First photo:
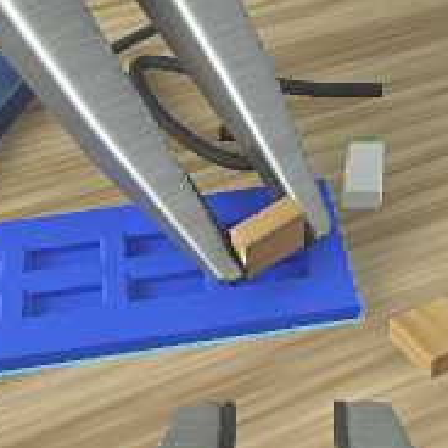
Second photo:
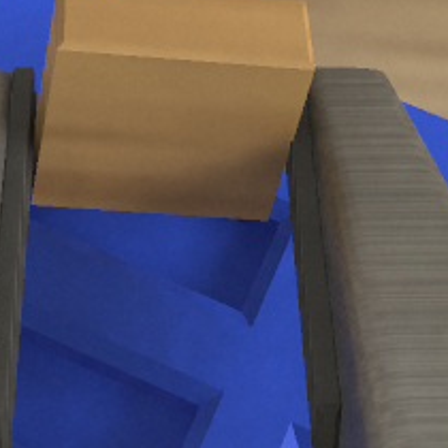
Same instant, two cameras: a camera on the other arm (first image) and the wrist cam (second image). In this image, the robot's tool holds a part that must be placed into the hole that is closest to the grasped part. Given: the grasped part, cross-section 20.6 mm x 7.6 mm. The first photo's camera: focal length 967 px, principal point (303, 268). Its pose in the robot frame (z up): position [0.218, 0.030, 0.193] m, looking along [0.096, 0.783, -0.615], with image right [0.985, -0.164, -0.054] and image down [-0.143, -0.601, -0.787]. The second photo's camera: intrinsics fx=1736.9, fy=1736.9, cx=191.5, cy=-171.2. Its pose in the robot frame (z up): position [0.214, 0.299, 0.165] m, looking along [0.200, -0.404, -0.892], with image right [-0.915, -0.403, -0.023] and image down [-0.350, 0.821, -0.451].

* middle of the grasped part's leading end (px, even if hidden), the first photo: (269, 253)
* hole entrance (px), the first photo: (269, 267)
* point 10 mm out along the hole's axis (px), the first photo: (267, 245)
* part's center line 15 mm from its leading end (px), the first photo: (268, 229)
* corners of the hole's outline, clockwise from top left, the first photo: (231, 261), (302, 251), (307, 273), (235, 283)
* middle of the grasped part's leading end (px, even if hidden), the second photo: (148, 181)
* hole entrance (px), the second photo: (149, 210)
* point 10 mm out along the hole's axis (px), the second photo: (152, 162)
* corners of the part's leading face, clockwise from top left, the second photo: (37, 143), (255, 158), (260, 219), (36, 204)
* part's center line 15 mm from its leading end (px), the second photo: (175, 66)
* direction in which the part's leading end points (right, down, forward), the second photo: [-0.16, 0.76, 0.63]
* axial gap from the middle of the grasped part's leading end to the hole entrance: 6 mm
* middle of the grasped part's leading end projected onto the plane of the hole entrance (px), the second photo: (146, 210)
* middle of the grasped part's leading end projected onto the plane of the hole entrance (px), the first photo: (270, 266)

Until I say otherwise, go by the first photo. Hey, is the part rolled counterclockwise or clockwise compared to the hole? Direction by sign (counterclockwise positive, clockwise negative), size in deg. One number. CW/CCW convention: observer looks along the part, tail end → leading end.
25

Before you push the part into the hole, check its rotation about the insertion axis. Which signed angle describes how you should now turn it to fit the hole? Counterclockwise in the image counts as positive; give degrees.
-25°

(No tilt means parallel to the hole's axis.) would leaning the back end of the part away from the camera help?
yes

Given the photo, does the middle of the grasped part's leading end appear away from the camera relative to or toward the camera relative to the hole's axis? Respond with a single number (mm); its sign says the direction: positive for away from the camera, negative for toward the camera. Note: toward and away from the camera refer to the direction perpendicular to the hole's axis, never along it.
0

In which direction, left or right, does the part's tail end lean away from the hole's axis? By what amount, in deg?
1 degree right

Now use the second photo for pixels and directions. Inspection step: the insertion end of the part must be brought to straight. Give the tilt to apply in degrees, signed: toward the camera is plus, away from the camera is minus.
-14°

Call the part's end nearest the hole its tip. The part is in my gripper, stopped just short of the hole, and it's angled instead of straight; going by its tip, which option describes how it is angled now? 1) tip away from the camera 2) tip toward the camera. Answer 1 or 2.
2
